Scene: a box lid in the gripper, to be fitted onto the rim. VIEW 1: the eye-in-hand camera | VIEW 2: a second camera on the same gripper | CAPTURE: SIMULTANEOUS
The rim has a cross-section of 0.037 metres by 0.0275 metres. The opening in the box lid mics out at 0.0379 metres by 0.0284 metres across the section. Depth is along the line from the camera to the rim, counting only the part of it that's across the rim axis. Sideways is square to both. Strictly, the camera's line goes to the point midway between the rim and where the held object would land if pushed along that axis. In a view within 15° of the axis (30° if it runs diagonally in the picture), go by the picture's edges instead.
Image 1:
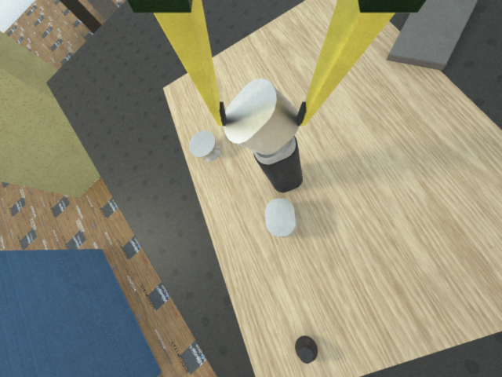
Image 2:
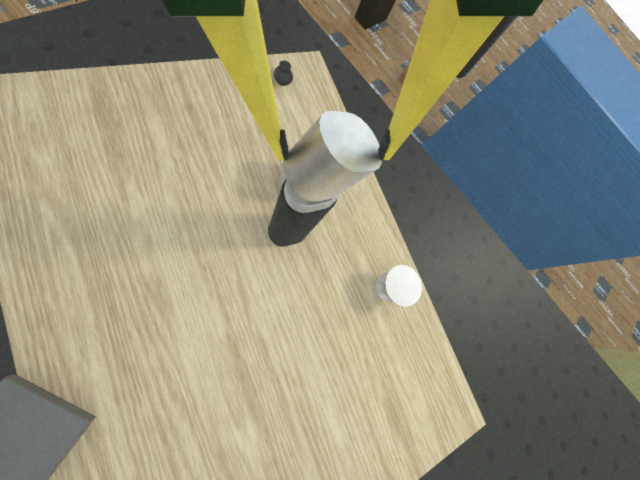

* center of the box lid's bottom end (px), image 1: [274, 128]
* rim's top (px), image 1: [272, 142]
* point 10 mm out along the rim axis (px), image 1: [270, 136]
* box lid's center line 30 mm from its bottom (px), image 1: [250, 113]
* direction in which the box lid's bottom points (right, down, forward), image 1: [0.60, 0.10, 0.80]
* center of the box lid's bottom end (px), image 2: [314, 174]
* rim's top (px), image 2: [314, 186]
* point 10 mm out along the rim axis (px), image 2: [318, 179]
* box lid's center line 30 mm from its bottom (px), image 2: [348, 145]
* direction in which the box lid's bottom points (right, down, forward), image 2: [-0.60, 0.31, 0.74]
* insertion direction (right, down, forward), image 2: [-0.28, 0.24, 0.93]
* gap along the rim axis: 18.1 mm
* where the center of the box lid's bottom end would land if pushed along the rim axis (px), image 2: [307, 187]
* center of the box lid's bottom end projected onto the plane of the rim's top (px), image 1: [277, 140]
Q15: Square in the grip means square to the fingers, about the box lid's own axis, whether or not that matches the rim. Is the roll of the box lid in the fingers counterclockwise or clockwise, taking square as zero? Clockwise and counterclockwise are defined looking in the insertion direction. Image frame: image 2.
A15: counterclockwise
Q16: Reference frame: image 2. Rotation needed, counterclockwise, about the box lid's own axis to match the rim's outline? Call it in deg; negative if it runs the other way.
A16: -7
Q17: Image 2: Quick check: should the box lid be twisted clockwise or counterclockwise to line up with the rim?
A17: clockwise
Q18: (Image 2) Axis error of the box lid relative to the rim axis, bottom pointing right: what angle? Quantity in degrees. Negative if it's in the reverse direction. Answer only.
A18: -15
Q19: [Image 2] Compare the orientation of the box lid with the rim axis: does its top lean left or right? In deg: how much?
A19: right, 15 degrees
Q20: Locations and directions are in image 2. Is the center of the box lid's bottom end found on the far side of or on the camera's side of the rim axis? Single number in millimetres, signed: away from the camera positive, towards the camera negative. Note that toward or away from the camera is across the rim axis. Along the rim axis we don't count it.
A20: -3.4
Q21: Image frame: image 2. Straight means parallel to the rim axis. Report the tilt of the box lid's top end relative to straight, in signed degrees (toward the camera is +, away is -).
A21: -16°
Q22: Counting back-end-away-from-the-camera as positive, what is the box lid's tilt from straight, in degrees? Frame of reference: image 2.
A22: 16 degrees
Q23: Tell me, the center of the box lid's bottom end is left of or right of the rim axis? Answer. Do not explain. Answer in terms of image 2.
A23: left
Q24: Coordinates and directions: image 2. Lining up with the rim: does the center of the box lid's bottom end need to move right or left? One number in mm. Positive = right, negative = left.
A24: 3.4
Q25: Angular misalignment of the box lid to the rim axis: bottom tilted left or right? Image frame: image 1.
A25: right
